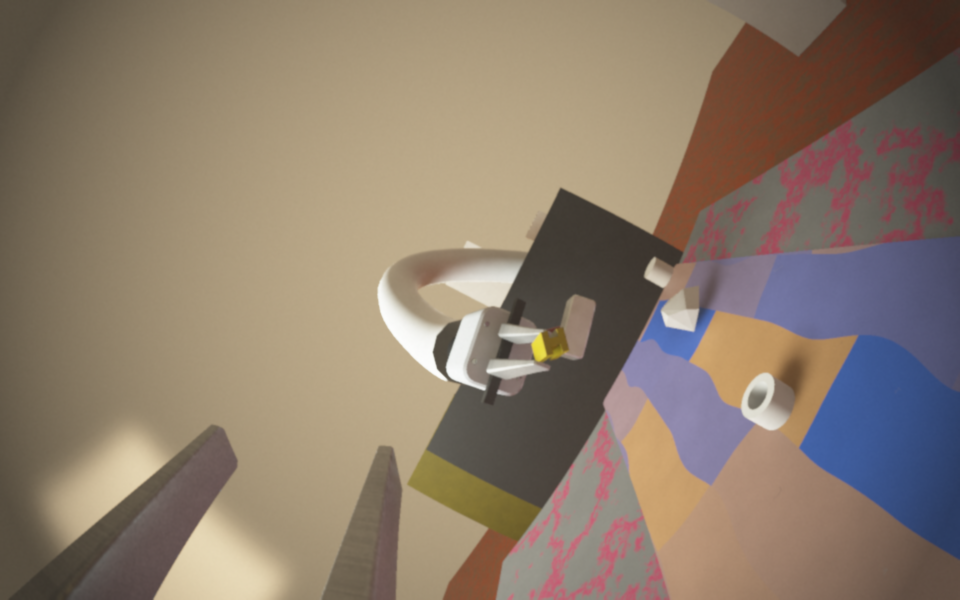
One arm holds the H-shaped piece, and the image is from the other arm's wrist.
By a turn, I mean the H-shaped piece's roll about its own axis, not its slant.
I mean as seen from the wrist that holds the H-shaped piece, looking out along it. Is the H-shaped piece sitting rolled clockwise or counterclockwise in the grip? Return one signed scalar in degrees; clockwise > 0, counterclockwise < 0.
31
